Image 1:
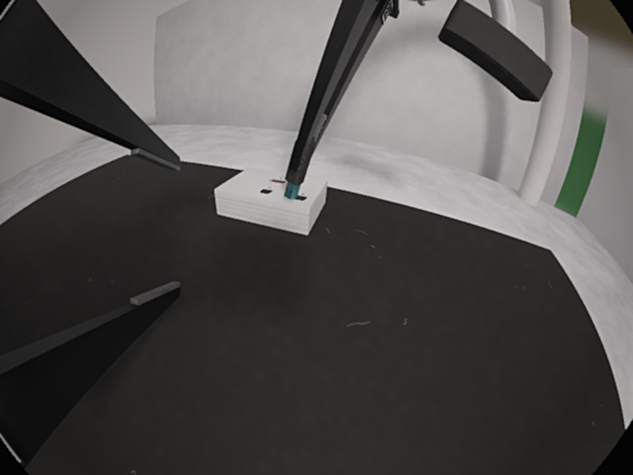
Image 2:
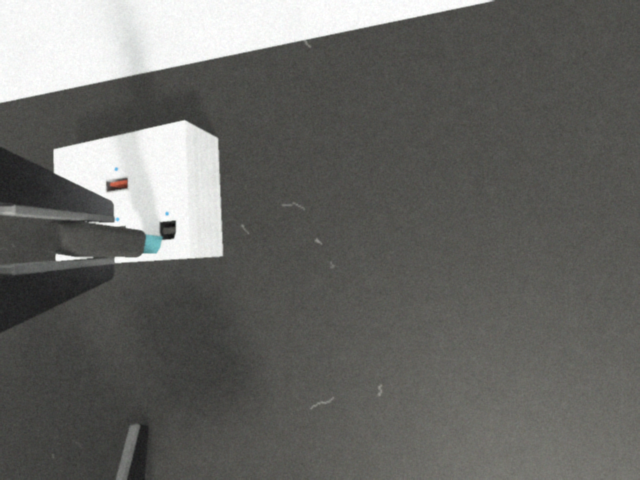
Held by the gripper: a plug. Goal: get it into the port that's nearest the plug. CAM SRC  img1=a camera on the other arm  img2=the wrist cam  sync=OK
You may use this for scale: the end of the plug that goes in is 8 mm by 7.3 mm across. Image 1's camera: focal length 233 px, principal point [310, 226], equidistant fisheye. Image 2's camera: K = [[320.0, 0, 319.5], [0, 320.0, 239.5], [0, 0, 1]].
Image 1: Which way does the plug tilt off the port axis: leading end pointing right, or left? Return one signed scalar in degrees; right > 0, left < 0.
-12
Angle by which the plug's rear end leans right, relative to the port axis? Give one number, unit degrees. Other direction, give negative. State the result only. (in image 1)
12
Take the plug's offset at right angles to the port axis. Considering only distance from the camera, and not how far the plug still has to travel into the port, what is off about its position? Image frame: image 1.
It is too close to the camera
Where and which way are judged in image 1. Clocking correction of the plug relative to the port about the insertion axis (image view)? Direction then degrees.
CCW 11 deg
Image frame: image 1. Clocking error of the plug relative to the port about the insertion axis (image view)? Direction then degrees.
CW 11 deg
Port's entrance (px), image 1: [300, 197]
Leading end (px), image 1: [289, 196]
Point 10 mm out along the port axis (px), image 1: [301, 184]
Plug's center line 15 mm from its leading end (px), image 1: [295, 176]
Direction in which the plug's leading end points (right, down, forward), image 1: [-0.28, 0.79, 0.55]
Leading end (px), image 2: [152, 244]
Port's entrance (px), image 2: [168, 230]
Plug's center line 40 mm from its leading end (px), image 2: [61, 237]
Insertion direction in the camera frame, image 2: [0.31, 0.03, 0.95]
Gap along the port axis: 2.2 mm
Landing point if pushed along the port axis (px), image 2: [156, 244]
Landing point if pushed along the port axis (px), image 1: [289, 199]
